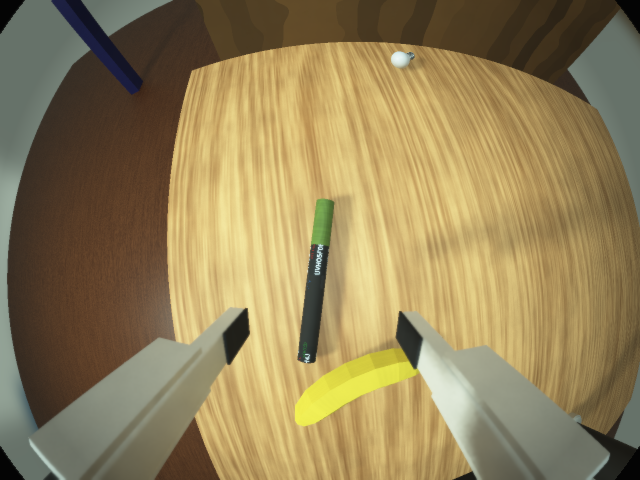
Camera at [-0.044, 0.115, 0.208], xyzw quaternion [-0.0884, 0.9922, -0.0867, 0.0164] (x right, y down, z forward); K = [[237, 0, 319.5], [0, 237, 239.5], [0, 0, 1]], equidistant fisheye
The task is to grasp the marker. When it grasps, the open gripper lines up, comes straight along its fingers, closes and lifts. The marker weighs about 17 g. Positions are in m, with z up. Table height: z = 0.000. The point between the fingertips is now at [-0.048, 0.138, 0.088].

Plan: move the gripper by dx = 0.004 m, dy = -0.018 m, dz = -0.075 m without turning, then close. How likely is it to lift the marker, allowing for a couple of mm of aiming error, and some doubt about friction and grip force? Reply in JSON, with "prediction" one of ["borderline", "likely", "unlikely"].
{"prediction": "borderline"}

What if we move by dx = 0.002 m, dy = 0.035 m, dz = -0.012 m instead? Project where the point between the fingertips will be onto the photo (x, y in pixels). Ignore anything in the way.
[309, 377]

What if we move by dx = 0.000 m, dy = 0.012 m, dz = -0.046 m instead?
[320, 330]

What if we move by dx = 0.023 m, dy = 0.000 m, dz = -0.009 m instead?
[281, 313]

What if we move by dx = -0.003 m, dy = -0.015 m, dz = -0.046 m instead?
[330, 293]

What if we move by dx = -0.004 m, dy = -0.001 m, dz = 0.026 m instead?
[333, 337]

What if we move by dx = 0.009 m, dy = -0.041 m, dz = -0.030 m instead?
[321, 251]

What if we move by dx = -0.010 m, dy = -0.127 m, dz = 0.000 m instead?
[373, 117]
